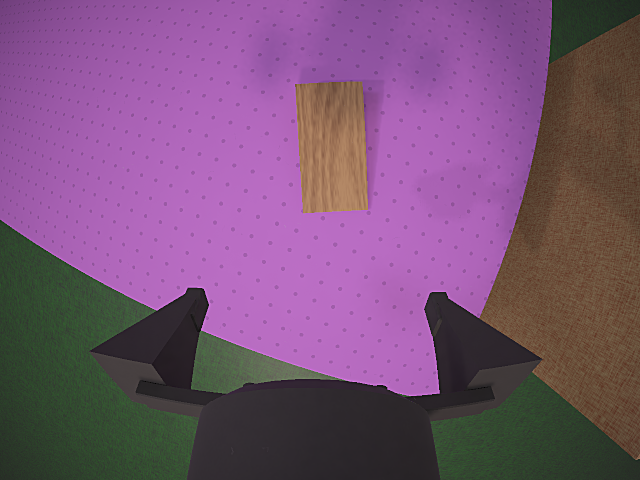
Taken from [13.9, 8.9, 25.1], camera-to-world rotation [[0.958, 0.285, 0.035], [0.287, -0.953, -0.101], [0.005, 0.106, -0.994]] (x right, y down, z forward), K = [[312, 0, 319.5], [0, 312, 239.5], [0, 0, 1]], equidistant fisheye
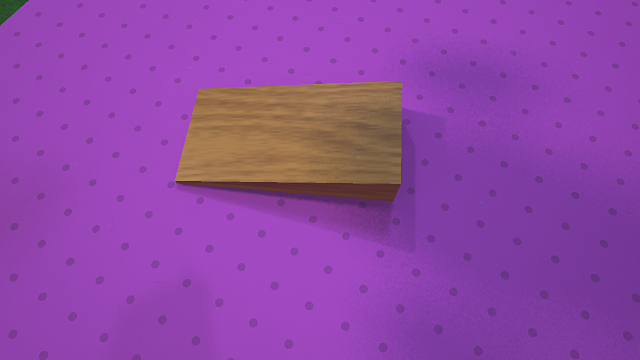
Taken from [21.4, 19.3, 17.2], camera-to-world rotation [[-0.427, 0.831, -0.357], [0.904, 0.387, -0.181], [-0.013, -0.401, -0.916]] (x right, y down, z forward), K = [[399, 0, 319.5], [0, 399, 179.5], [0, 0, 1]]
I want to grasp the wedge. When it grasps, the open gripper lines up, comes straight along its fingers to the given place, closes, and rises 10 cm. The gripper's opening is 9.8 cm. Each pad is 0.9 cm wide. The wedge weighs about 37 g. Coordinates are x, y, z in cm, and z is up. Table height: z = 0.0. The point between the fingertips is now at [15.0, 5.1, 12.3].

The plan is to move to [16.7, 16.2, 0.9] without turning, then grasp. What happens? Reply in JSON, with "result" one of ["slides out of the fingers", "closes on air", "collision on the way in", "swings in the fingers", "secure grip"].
{"result": "collision on the way in"}

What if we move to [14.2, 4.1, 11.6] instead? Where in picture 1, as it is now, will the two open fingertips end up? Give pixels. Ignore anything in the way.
[193, 306] and [401, 312]

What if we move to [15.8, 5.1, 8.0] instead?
[244, 280] and [414, 283]

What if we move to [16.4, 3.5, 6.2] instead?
[255, 299] and [408, 301]

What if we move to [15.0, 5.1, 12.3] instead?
[207, 297] and [427, 301]
